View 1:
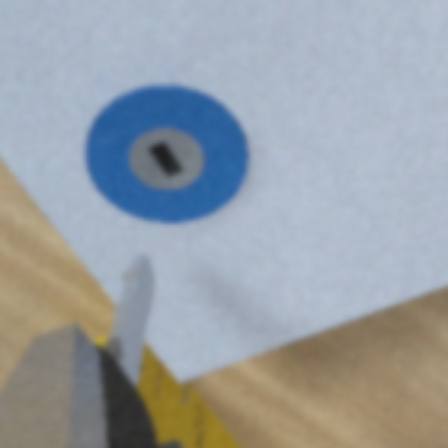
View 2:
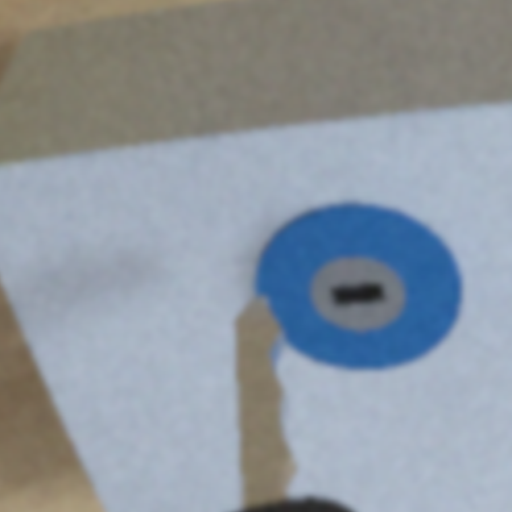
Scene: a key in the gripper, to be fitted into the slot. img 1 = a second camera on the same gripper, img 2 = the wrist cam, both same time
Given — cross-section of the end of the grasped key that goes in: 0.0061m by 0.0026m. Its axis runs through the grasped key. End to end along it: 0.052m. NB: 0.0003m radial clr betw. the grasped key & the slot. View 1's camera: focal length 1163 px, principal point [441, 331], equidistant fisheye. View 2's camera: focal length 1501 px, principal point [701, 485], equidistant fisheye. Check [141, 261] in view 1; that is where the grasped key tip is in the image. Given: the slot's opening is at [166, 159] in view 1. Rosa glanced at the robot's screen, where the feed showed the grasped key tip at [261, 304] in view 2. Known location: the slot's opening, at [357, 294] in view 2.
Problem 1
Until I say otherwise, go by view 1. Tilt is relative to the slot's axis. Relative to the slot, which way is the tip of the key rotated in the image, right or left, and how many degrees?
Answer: Right, 3 degrees
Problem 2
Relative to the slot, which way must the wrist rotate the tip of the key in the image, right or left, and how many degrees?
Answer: Left, 3 degrees
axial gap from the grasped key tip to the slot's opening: 11.0 mm
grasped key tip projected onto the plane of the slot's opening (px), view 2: [273, 246]
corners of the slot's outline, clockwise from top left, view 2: [329, 286], [381, 281], [386, 301], [334, 306]
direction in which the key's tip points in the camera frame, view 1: [-0.10, -0.56, 0.82]
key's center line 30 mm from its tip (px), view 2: [272, 499]
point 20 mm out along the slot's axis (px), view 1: [156, 238]
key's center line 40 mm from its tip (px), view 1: [108, 416]
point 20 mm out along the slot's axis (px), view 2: [342, 405]
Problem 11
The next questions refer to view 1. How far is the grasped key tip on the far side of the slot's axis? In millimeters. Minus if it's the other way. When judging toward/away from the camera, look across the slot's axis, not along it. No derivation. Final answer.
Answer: 12.6
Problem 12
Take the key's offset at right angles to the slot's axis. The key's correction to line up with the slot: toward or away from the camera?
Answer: Toward
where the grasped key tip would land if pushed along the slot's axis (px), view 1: [146, 218]
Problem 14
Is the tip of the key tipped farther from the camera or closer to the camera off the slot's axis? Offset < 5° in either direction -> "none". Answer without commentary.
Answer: farther
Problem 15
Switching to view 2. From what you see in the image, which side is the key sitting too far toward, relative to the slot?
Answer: The left
